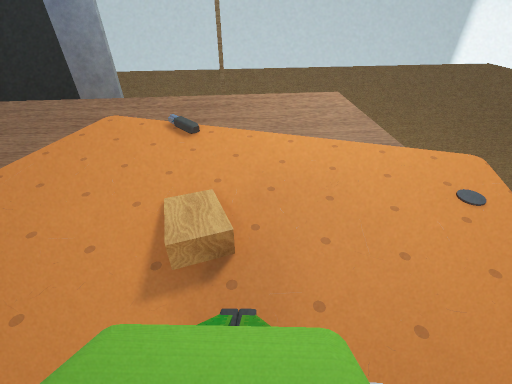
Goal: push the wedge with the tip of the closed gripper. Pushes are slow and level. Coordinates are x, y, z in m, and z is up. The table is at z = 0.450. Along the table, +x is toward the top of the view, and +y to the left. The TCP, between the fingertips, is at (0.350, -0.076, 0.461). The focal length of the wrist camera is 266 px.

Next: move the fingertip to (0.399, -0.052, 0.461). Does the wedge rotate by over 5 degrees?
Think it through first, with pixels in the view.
The push goes from (238, 316) to (204, 240).
In the view, it goes mostly up.
The center of mass is at (196, 224).
The push's line passes through the center of mass.
Pushing up, through the center of mass, slides it with almost no turn.
Answer: No

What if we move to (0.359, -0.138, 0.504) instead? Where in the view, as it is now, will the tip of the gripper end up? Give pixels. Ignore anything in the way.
(386, 239)

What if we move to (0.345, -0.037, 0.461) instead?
(152, 326)

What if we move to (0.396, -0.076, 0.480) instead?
(241, 222)

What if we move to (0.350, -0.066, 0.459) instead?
(217, 318)
